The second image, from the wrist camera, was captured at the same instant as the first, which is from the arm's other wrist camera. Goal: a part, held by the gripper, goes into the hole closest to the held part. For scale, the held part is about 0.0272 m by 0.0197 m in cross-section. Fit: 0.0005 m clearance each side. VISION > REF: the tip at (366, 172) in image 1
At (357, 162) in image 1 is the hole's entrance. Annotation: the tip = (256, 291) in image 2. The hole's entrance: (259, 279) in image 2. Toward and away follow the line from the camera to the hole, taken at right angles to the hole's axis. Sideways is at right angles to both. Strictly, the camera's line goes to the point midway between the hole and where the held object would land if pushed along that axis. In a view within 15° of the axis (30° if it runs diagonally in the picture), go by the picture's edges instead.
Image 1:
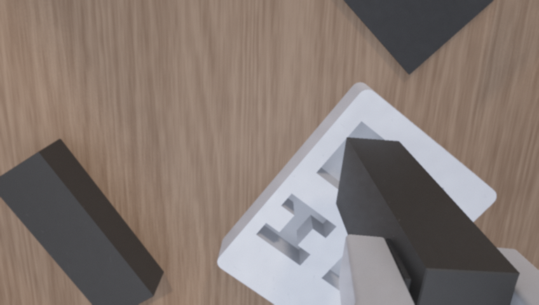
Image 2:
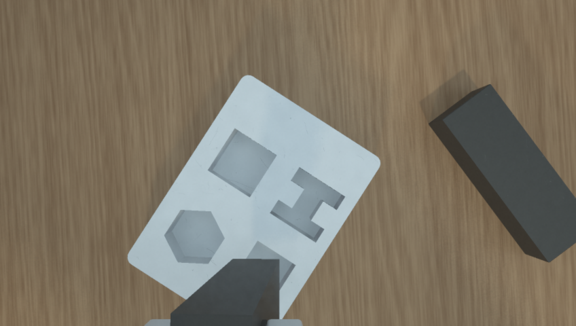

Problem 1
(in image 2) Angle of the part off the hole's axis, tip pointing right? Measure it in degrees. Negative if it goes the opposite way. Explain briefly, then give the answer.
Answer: Tip at (256, 291)
30 mm back along its center line: (244, 312)
If it were straight, that would be at (250, 316)
The difference has a component of 5.7 px left
At about 2.86 px/mm, that's 5.7 / 2.86 = 2.0 mm
Its tail end leans asin(2.0 / 30) = 4° that way, so its tip points right
So: 4
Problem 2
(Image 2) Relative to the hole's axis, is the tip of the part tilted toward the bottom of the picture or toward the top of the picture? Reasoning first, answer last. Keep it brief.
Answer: Tip at (256, 291)
30 mm back along its center line: (244, 312)
If it were straight, that would be at (250, 316)
The difference has a component of 3.9 px toward the top of the picture
At about 2.87 px/mm, that's 3.9 / 2.87 = 1.4 mm
Its tail end leans asin(1.4 / 30) = 3° that way, so its tip points toward the bottom of the picture
So: down
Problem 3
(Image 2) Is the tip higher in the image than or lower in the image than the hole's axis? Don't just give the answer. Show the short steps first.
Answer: Tip at (256, 291), hole at (259, 279)
Gap along the axis ≈ 15.3 mm
Pushed straight in, it lands at (258, 281)
Its miss has a component of 2.9 px toward the bottom of the picture
Scale that way ≈ 2.21 px/mm
Offset = 2.9 / 2.21 = 1.3 mm
So: lower
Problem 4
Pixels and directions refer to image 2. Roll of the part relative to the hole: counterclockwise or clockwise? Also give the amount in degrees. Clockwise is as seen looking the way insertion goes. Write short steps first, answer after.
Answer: Across its tip, its midline runs from (232, 291) to (279, 291)
Matched to the hole, that would run from (236, 278) to (275, 304)
So it's rolled about 33° counterclockwise
So: 33° counterclockwise
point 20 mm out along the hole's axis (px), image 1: (366, 180)
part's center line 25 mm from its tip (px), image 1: (384, 203)
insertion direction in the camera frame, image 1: [0.02, -0.31, 0.95]
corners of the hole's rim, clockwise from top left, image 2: (257, 240), (295, 265), (262, 317), (223, 292)
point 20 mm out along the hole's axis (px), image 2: (257, 291)
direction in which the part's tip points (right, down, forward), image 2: [0.06, 0.05, 1.00]
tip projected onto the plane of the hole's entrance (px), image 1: (359, 159)
